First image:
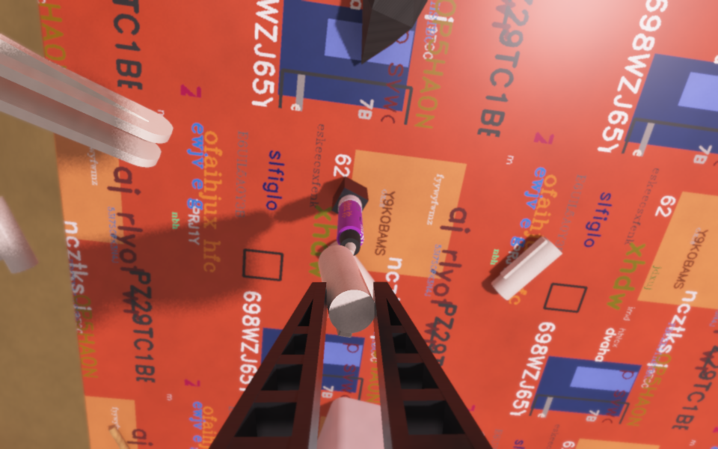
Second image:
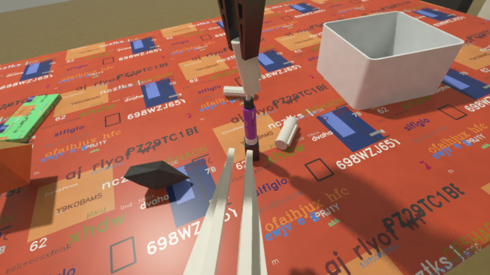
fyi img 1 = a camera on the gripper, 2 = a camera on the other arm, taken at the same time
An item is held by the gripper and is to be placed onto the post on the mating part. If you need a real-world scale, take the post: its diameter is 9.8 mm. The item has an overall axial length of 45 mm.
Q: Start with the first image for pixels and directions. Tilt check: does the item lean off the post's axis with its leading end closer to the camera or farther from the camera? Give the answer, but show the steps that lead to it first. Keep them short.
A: Leading end at (336, 262)
30 mm back along its center line: (346, 292)
If it were straight, that would be at (334, 300)
The difference has a component of 7.5 px closer to the camera
At about 2.5 px/mm, that's 7.5 / 2.5 = 3.0 mm
Its rear end leans asin(3.0 / 30) = 6° that way, so its leading end points farther from the camera
Answer: Farther
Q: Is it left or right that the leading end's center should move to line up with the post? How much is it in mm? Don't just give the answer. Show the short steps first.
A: Leading end at (336, 262), post at (350, 253)
Gap along the axis ≈ 5.5 mm
Pushed straight on, it lands at (336, 256)
Its miss has a component of 13.4 px left
Scale that way ≈ 2.35 px/mm
Offset = 13.4 / 2.35 = 5.7 mm
Answer: 5.7 mm right
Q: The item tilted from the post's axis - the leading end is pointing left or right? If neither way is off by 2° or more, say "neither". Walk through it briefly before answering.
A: Leading end at (336, 262)
30 mm back along its center line: (346, 292)
If it were straight, that would be at (334, 300)
The difference has a component of 11.9 px right
At about 2.86 px/mm, that's 11.9 / 2.86 = 4.2 mm
Its rear end leans asin(4.2 / 30) = 8° that way, so its leading end points left
Answer: Left
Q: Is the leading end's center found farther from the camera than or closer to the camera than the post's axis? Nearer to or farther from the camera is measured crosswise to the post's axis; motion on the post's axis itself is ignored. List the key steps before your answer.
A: The first image: leading end at (336, 262), post at (350, 253)
The second image: leading end at (252, 90), post at (248, 93)
Let g be the gap along the axis, d the offset away from the first image's camera, and s the offset to the right in the first image
s ≈ -5.7 mm
In the first image it looks 3.5 mm out along the axis: 0.42 g + 0.9 d + 0.03 s = 3.5
In the second image it looks 2.1 mm out along the axis: 0.83 g + 0.26 d + 0.5 s = 2.1
Solving: g = 5.5 mm, d = 1.5 mm
Answer: Farther
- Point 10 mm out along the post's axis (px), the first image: (350, 264)
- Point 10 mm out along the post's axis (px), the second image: (247, 83)
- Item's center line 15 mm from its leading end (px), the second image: (248, 75)
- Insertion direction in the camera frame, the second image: [0.07, 0.71, 0.70]
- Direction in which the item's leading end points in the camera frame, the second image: [0.22, 0.74, 0.63]
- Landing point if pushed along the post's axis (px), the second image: (252, 95)
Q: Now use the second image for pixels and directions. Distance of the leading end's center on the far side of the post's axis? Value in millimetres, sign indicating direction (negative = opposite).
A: -4.3
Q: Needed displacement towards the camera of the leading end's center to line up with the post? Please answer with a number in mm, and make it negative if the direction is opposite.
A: -4.3
